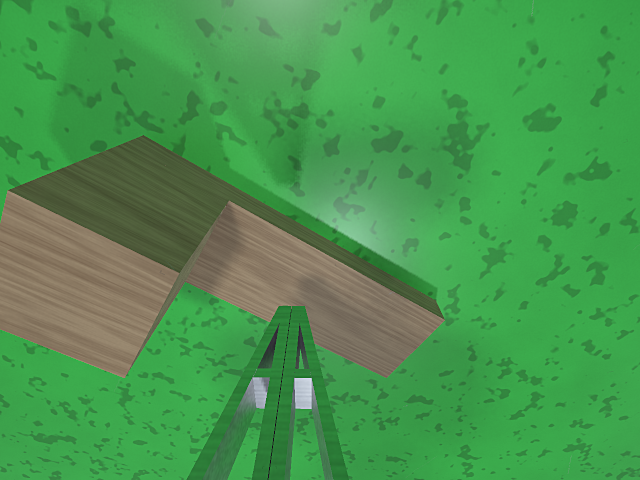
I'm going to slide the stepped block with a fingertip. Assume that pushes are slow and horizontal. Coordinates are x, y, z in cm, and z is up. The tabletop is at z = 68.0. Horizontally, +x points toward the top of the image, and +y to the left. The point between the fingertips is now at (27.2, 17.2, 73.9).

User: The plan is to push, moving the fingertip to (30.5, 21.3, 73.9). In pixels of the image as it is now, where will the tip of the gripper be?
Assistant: (152, 232)

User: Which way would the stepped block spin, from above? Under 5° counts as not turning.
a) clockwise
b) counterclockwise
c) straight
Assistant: b

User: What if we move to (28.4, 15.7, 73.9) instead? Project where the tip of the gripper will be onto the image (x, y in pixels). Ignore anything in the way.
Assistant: (336, 290)

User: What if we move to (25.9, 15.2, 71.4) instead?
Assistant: (345, 304)

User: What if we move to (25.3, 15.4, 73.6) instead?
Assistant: (341, 355)

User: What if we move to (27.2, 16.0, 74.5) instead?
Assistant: (326, 330)

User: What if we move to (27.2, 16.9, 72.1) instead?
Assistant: (302, 289)

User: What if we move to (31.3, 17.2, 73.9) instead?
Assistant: (287, 207)

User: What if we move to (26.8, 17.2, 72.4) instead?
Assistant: (294, 302)

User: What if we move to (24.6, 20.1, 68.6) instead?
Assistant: (245, 290)
